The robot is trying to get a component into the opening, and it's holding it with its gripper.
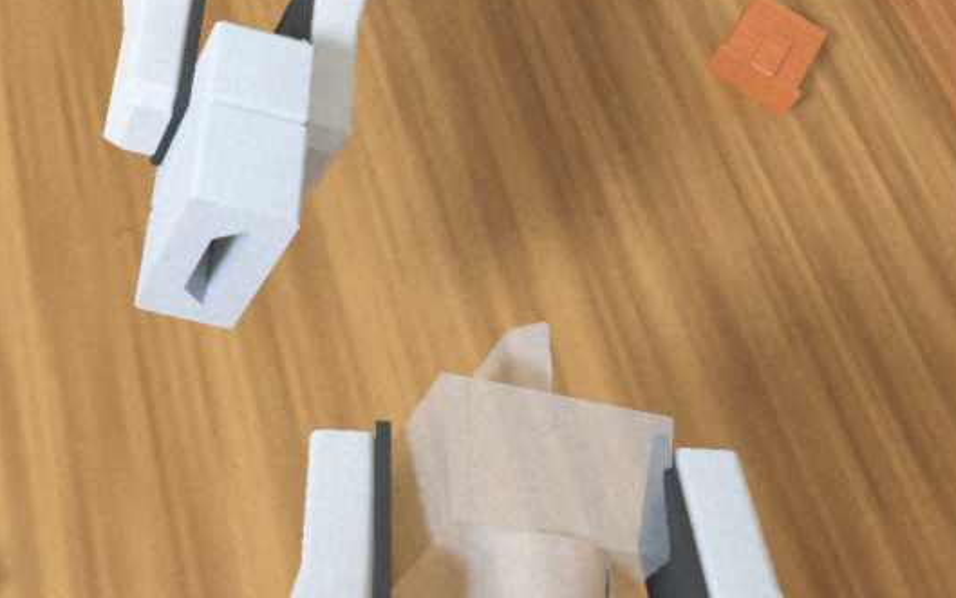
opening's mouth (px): [212, 267]
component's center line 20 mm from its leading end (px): [509, 549]
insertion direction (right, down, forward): [0.10, -0.79, 0.60]
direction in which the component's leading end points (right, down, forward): [0.07, -0.74, 0.66]
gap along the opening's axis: 8.1 mm
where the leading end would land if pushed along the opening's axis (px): [500, 289]

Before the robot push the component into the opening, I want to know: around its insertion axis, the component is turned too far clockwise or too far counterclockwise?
Too far counterclockwise

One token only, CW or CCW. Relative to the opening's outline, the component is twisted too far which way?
CCW

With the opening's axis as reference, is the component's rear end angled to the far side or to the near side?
near side

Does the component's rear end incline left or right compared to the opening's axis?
right

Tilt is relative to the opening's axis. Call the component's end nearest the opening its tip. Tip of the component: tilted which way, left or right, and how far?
2° to the left
